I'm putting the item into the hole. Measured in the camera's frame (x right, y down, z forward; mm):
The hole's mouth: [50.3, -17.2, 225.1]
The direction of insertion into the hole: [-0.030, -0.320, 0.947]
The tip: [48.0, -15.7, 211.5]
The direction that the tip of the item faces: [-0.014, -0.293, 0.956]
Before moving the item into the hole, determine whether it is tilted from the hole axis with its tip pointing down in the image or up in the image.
down
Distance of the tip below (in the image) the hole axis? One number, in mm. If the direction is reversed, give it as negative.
-2.9
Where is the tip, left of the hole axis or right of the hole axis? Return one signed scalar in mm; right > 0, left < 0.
-2.7
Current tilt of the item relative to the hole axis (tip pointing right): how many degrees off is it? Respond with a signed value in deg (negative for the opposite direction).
1
